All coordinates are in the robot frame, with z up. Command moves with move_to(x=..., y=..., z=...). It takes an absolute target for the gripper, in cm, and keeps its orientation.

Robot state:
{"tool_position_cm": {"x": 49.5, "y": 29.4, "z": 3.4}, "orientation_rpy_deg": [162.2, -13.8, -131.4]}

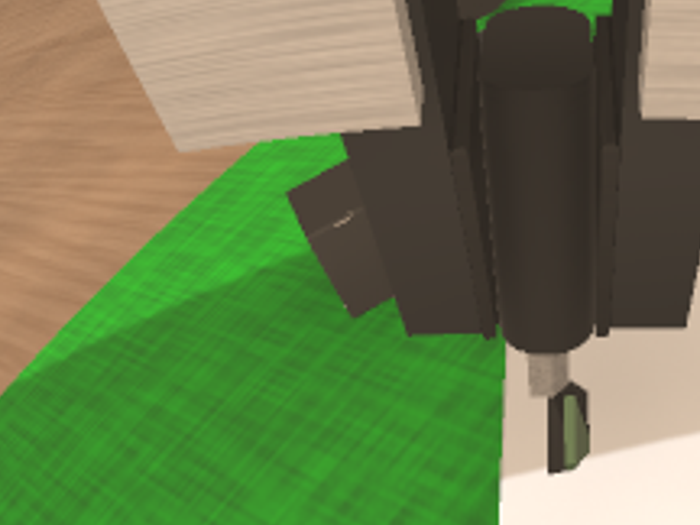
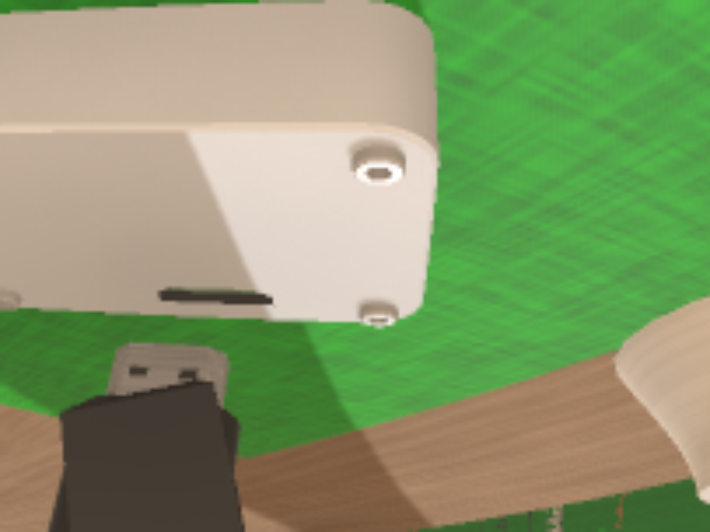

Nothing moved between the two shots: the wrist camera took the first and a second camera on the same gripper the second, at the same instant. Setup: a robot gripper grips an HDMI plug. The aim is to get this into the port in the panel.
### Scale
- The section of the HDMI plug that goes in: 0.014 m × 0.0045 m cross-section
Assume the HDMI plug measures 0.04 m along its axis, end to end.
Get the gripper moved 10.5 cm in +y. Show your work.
Now at {"x": 49.5, "y": 29.4, "z": 3.4}
Move by {"x": 0.0, "y": 10.5, "z": 0.0}
x: 49.5 + 0.0 = 49.5
y: 29.4 + 10.5 = 39.9
z: 3.4 + 0.0 = 3.4
Final answer: move_to(x=49.5, y=39.9, z=3.4)
